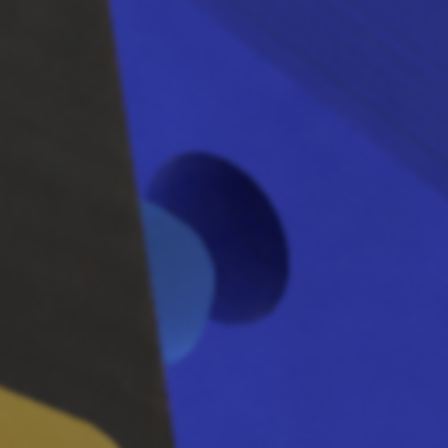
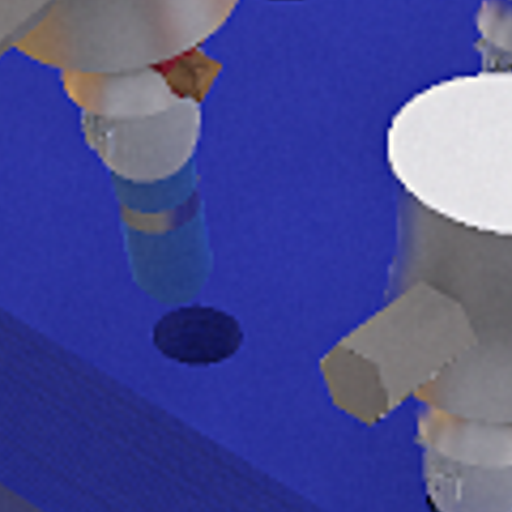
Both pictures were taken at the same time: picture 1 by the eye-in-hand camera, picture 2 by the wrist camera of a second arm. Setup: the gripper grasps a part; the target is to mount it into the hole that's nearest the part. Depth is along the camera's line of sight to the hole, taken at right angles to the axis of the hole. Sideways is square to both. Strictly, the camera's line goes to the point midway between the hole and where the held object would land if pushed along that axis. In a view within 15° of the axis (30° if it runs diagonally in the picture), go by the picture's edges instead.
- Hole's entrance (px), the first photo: (215, 238)
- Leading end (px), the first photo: (164, 272)
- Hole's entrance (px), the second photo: (197, 335)
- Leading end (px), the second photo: (175, 284)
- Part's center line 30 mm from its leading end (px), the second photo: (131, 58)
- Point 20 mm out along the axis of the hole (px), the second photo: (199, 177)
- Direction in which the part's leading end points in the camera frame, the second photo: [0.08, 0.52, 0.85]
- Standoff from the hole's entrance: 7 mm
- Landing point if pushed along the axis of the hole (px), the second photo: (174, 337)
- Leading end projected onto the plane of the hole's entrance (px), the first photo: (247, 227)
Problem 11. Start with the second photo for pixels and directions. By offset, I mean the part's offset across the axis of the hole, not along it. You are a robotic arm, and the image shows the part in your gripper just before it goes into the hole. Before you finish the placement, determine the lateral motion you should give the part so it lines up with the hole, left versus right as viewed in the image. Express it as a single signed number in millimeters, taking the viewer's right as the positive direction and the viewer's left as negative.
+2 mm
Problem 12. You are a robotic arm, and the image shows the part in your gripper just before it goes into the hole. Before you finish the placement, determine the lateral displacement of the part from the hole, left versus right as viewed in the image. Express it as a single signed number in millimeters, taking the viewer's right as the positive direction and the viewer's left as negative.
-2 mm
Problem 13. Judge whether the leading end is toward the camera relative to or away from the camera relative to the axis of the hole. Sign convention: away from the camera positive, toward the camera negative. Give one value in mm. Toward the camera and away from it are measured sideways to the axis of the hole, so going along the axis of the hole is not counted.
-1
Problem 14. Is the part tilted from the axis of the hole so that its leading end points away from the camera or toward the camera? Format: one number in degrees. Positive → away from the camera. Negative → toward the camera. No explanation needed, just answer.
8
